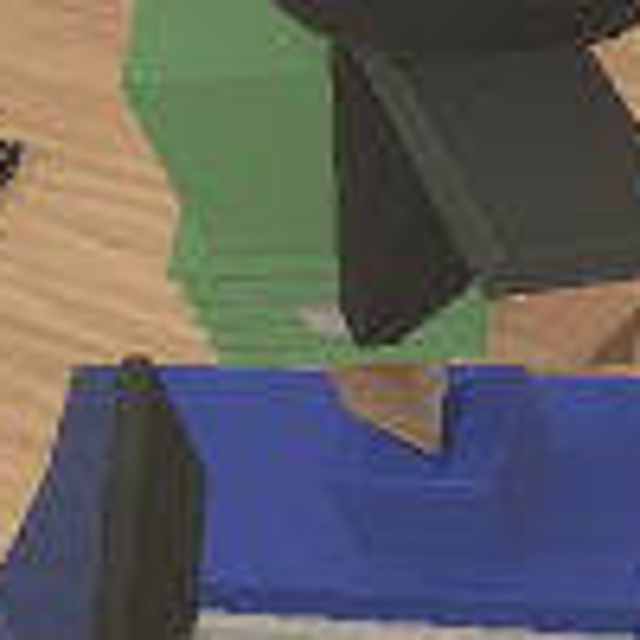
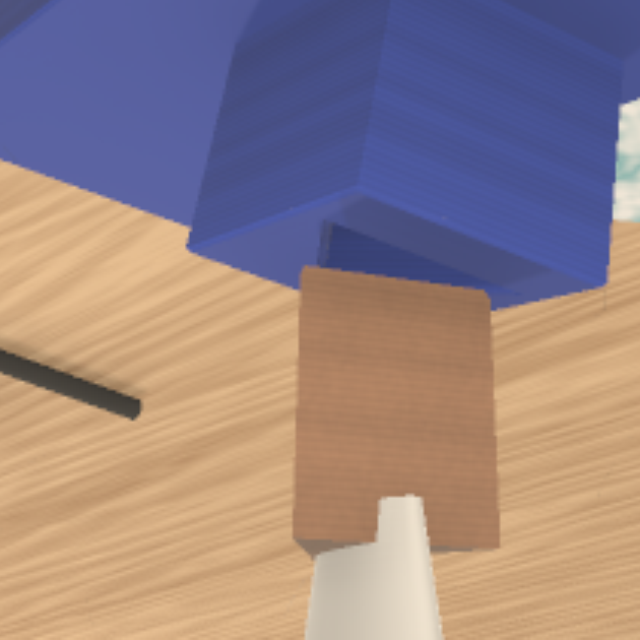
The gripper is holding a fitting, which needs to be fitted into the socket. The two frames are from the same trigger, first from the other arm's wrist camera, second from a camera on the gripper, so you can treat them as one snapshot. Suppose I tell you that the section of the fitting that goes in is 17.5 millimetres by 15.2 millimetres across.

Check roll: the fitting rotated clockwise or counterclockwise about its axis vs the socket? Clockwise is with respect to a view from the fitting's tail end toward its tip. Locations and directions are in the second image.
counterclockwise

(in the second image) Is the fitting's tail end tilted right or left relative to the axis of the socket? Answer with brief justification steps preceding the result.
Tip at (370, 291)
20 mm back along its center line: (369, 554)
If it were straight, that would be at (327, 549)
The difference has a component of 42.1 px right
At about 12.98 px/mm, that's 42.1 / 12.98 = 3.2 mm
Its tail end leans asin(3.2 / 20) = 9° that way, so its tip points left
Answer: right

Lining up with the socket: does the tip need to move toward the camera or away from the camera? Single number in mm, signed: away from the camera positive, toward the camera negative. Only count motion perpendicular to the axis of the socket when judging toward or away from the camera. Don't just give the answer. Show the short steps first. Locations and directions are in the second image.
The second image: tip at (370, 291), socket at (386, 269)
The first image: tip at (411, 412), socket at (425, 420)
Let g be the gap along the axis, d the offset away from the second image's camera, and s the offset to the right in the second image
s ≈ -1.0 mm
In the second image it looks 2.0 mm out along the axis: 0.96 g + 0.28 d = 2.0
In the first image it looks -1.6 mm across the axis (right is positive): -1.0 d + 0.04 s = -1.6
Solving: g = 1.6 mm, d = 1.6 mm
Answer: -1.6

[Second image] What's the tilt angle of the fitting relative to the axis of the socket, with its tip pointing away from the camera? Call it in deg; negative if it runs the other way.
-1
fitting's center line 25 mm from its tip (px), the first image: (374, 321)
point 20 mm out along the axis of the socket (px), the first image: (392, 333)
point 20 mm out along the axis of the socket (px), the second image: (344, 526)
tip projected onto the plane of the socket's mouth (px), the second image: (373, 272)
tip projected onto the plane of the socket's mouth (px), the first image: (414, 419)

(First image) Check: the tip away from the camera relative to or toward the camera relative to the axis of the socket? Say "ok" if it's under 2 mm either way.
ok

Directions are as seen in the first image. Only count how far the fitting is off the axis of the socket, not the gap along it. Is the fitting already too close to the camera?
No
